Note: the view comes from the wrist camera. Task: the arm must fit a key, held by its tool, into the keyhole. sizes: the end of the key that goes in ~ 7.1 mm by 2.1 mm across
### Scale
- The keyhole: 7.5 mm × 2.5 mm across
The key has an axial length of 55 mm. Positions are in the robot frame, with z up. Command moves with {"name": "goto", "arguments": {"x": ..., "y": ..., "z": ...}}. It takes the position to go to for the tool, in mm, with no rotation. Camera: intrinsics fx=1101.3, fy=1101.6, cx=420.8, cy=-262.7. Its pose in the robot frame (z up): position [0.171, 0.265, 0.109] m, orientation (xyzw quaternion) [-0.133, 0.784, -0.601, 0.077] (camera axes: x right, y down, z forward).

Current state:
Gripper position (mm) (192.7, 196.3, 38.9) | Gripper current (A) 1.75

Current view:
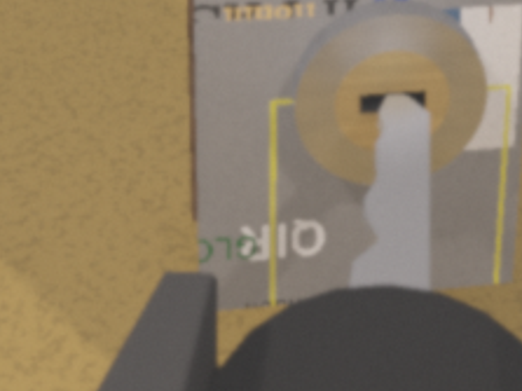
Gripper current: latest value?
1.75 A
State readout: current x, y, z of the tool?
(192.7, 196.3, 38.9)
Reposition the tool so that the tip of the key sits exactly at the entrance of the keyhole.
{"name": "goto", "arguments": {"x": 193.8, "y": 194.3, "z": 37.5}}
